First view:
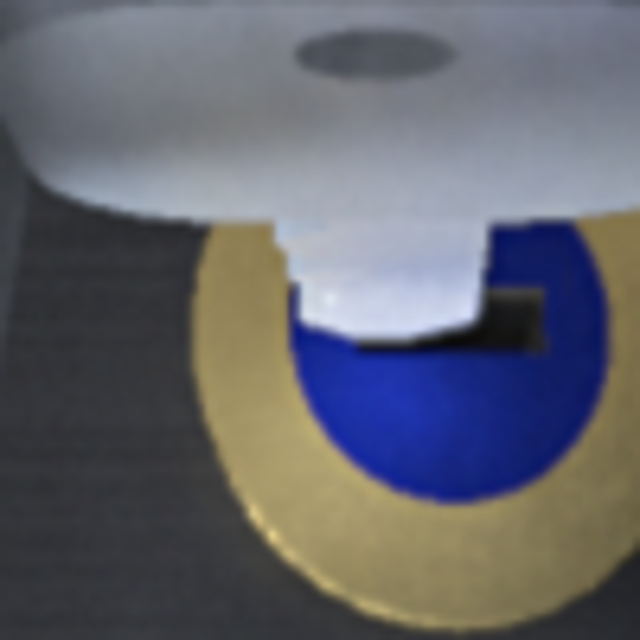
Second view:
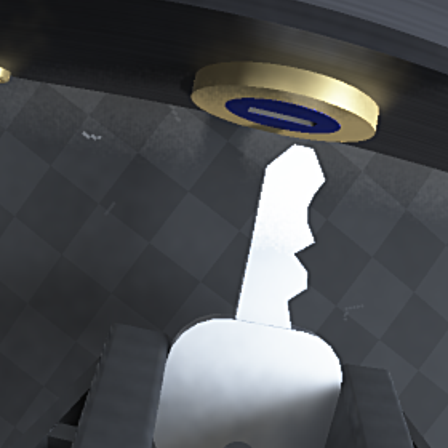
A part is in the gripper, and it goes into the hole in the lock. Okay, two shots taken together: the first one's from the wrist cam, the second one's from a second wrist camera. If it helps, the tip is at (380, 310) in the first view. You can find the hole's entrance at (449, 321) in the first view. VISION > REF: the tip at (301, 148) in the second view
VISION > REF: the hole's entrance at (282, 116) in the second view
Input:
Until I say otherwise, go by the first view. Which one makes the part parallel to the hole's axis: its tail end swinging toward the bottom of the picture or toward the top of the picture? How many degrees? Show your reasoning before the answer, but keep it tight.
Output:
Tip at (380, 310)
30 mm back along its center line: (375, 67)
If it were straight, that would be at (376, 68)
The difference has a component of 1.5 px toward the top of the picture
At about 37.6 px/mm, that's 1.5 / 37.6 = 0.0 mm
Its tail end leans asin(0.0 / 30) = 0° that way
Answer: 0°

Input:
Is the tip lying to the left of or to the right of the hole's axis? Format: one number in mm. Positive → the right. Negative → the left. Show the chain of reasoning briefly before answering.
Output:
Tip at (380, 310), hole at (449, 321)
Gap along the axis ≈ 3.0 mm
Pushed straight in, it lands at (380, 326)
Its miss has a component of 68.8 px to the left
Scale that way ≈ 25.03 px/mm
Offset = 68.8 / 25.03 = 2.7 mm
Answer: -2.7

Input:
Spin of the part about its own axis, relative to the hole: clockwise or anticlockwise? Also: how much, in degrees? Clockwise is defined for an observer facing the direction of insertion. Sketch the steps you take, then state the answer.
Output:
Across its tip, its midline runs from (353, 310) to (407, 310)
Matched to the hole, that would run from (353, 310) to (407, 310)
So it's rolled about 0°
Answer: 0°
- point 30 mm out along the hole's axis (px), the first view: (474, 94)
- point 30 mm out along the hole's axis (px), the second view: (227, 381)
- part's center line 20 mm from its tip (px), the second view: (264, 326)
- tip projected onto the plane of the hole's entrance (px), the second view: (306, 122)

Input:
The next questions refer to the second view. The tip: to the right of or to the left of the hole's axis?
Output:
right

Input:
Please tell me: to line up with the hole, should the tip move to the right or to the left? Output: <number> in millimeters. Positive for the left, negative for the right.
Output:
2.7
